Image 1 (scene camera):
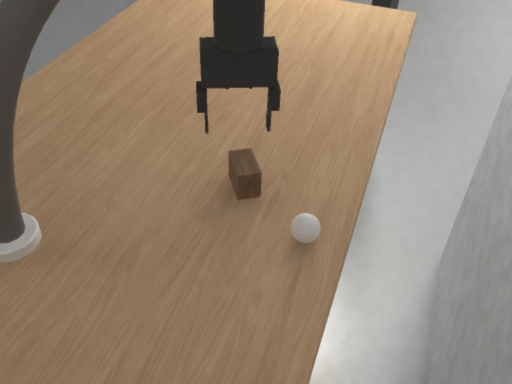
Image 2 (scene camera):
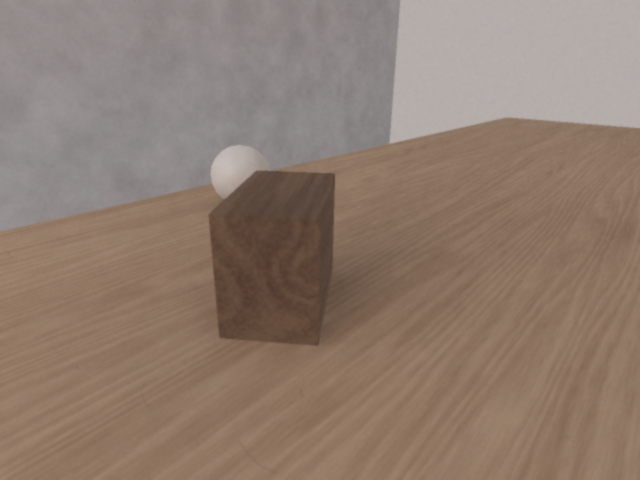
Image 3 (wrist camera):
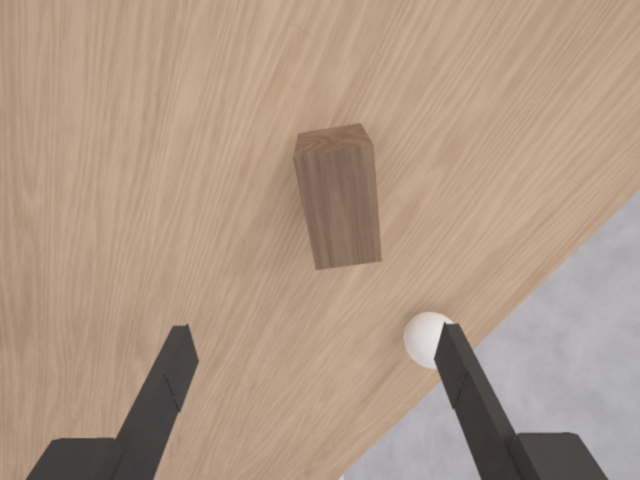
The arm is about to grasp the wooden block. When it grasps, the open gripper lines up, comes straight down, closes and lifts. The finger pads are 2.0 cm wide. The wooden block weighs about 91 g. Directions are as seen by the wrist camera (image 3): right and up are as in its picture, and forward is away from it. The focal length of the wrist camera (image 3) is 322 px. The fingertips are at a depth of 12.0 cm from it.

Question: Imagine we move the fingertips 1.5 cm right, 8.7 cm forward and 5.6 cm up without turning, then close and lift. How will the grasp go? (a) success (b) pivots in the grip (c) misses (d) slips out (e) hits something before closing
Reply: a

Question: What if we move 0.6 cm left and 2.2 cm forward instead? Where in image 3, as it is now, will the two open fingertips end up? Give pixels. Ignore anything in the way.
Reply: [200, 326] and [406, 325]

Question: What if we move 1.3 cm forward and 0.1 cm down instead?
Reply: [206, 335] and [426, 333]
